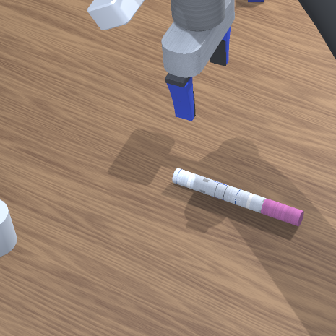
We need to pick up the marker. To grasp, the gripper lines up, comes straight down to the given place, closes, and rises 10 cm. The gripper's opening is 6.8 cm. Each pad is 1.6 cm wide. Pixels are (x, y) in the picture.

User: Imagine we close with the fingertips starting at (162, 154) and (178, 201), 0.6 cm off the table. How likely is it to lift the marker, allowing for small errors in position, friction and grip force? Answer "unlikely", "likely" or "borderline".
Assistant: unlikely
